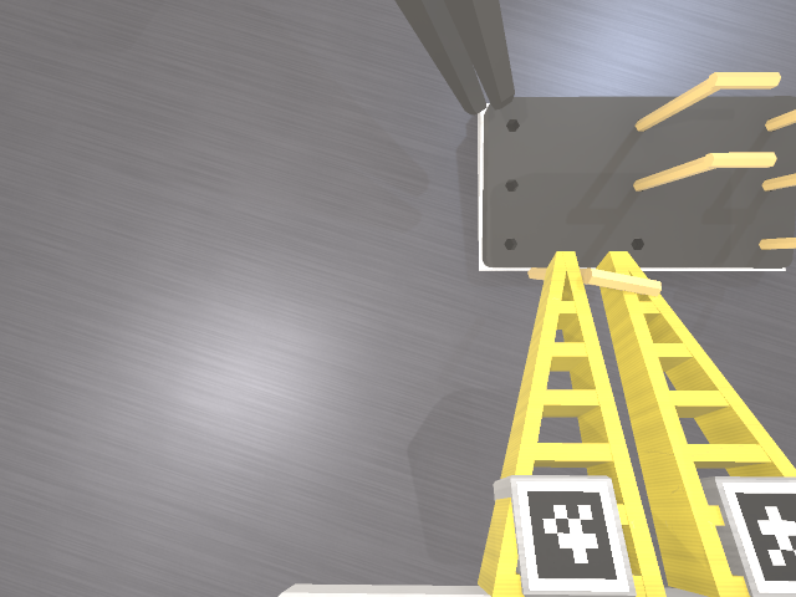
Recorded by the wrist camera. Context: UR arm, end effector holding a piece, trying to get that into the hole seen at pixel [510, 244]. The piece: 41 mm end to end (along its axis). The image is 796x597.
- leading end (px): (533, 273)
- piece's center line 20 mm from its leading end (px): (560, 275)
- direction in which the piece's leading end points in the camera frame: [-0.03, -0.06, 1.00]
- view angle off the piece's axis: 19.8°
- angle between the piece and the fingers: 58.1°
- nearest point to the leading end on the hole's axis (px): (521, 242)
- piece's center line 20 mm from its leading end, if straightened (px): (557, 275)
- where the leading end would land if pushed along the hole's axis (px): (521, 272)

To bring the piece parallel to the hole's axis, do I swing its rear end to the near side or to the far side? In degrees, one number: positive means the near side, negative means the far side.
2.3

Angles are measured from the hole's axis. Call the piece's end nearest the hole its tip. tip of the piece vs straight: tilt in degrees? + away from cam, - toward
-2.3°

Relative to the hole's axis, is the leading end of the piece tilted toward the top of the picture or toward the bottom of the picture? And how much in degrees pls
0.1° down

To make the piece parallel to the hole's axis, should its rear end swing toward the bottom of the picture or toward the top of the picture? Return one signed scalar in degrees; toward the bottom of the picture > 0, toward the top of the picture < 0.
0.1

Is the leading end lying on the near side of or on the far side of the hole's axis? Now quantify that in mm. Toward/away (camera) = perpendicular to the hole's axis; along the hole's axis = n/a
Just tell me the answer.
3.4 mm to the far side

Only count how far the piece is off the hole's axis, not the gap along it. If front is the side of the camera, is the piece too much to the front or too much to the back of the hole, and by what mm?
Too much to the back, 3.4 mm.
